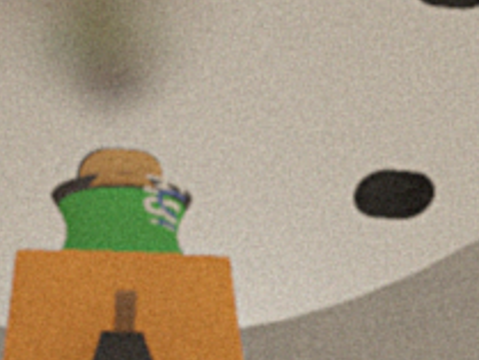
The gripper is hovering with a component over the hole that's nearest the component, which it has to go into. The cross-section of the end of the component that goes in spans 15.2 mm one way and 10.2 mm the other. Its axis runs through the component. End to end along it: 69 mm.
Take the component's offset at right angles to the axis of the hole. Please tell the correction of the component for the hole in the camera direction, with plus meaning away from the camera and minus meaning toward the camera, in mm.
+10.8 mm

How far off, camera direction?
10.8 mm too close to the camera.

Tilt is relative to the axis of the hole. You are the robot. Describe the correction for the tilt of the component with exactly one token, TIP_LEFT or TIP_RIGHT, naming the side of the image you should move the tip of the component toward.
TIP_LEFT
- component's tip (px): [121, 171]
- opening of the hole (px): [119, 174]
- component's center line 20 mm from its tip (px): [121, 234]
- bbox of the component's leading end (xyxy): [85, 149, 158, 192]
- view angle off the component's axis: 32°
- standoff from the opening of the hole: 15.4 mm
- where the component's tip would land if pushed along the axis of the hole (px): [117, 128]
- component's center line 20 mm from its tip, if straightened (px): [127, 235]
